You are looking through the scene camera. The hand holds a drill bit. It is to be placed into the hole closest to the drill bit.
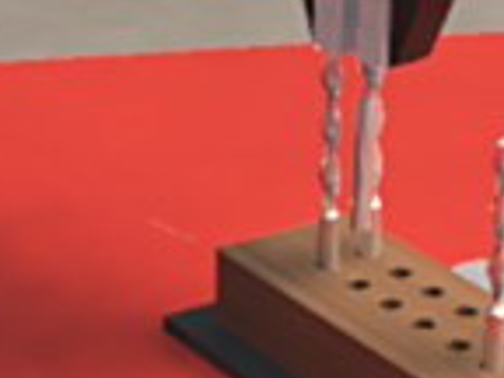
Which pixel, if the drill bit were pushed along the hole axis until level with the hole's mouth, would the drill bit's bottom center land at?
(358,282)
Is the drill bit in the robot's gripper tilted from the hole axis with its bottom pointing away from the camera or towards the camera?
towards
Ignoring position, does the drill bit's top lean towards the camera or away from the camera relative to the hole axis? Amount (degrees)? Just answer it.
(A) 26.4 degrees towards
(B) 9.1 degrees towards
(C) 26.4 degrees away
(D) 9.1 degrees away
D
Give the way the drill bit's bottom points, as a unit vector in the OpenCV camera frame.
[-0.01, 0.98, 0.22]
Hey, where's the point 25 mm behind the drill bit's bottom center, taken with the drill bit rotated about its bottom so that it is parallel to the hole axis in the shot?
(363,99)
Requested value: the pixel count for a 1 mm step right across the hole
5.6
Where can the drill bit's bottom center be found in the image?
(359,230)
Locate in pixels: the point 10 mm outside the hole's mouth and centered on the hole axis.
(359,233)
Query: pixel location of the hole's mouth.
(357,284)
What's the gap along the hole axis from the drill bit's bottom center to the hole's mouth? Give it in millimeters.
10.3 mm
